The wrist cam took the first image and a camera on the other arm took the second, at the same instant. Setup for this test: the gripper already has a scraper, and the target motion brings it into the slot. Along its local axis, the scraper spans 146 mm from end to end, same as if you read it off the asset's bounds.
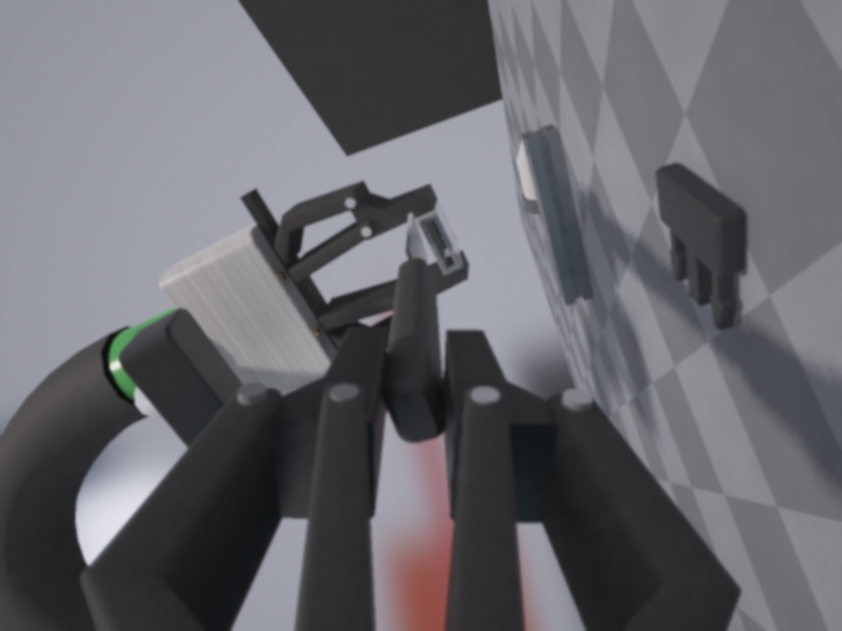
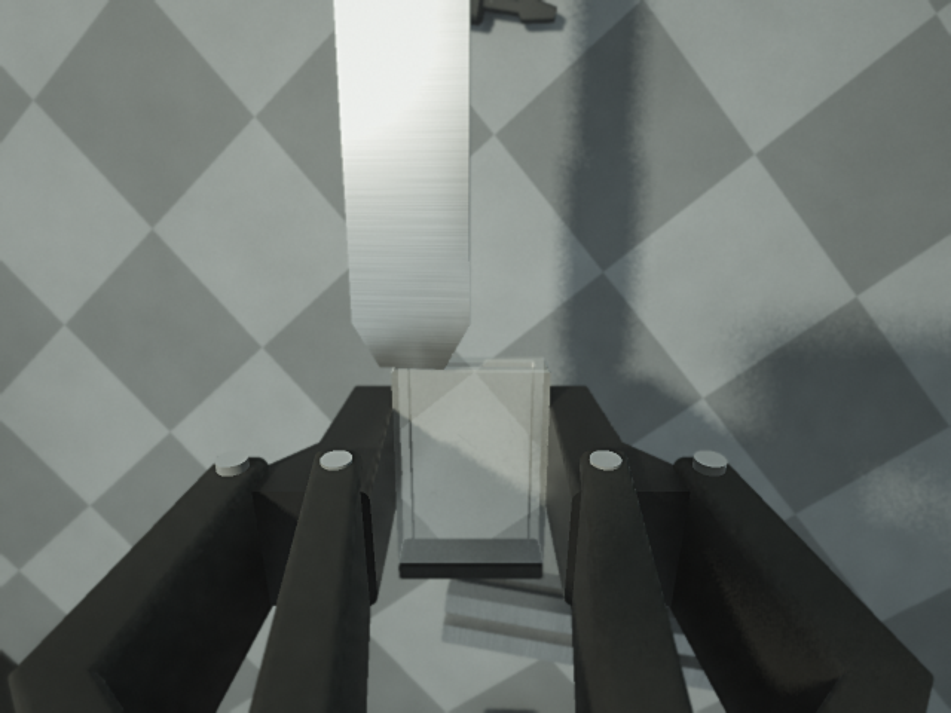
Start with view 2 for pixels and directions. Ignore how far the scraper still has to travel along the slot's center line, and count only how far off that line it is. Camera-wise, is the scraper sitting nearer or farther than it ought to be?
nearer

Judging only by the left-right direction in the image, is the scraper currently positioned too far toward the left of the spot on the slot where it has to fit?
Yes
